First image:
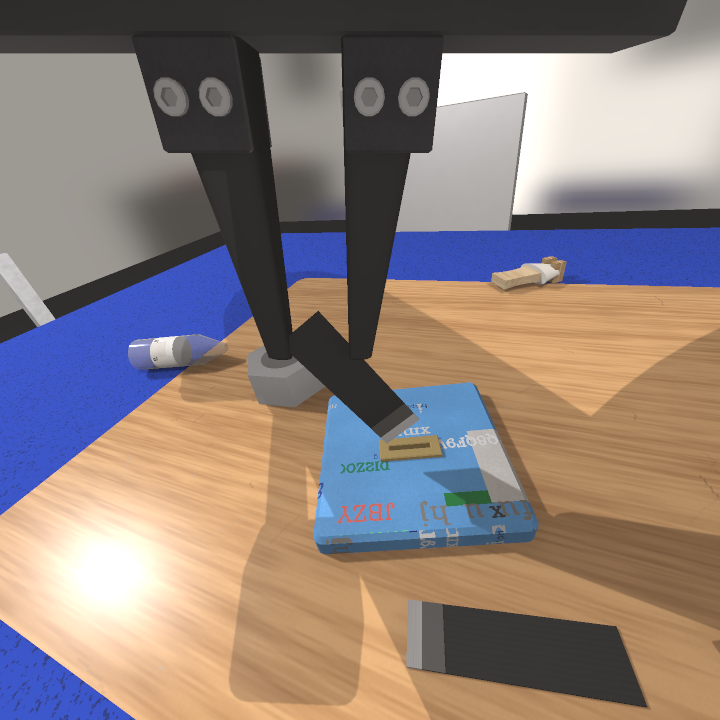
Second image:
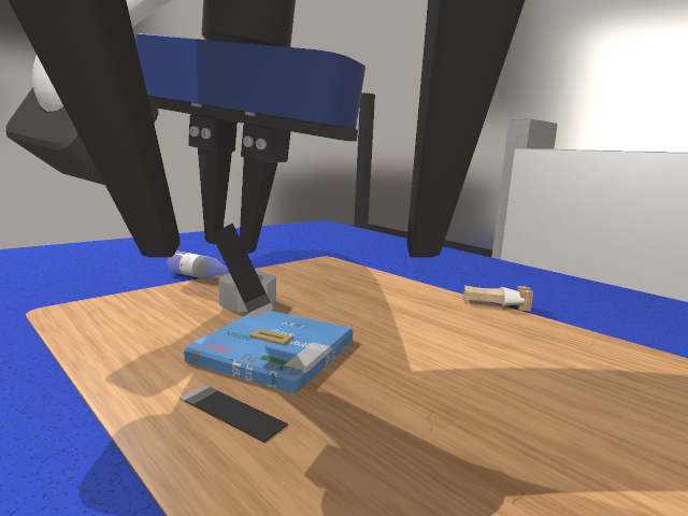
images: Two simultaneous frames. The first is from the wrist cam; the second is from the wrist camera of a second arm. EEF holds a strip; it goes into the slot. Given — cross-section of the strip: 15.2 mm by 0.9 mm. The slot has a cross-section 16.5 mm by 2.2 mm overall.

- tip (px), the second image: [262, 314]

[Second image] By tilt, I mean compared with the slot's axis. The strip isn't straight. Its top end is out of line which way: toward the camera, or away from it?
away

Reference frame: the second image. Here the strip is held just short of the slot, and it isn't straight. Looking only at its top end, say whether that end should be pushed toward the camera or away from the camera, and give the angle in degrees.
Toward the camera, 18°
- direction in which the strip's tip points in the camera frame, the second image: [0.43, 0.90, 0.01]
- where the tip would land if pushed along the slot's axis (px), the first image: [404, 456]
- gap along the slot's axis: 15 mm

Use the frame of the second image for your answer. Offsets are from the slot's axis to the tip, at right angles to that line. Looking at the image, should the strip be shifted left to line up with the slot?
No

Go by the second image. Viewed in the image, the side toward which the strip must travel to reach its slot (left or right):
Right

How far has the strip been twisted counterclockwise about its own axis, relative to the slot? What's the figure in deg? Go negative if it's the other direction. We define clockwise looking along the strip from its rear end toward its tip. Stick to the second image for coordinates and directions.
13
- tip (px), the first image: [402, 431]
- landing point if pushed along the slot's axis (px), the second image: [262, 337]
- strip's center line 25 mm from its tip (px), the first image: [361, 390]
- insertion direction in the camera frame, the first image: [0.12, 0.81, 0.57]
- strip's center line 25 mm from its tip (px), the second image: [244, 275]

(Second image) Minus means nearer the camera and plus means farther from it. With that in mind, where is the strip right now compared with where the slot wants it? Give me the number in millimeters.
-3 mm

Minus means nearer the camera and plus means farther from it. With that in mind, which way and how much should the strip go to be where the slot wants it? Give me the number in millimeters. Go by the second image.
+3 mm

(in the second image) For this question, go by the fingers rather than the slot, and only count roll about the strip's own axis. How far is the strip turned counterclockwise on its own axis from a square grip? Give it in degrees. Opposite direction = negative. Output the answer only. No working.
13
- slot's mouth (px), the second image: [271, 335]
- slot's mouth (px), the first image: [409, 446]
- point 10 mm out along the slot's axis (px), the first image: [408, 429]

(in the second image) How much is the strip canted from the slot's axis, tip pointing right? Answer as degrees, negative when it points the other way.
25

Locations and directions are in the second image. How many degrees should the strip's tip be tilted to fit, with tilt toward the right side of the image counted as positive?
-25°
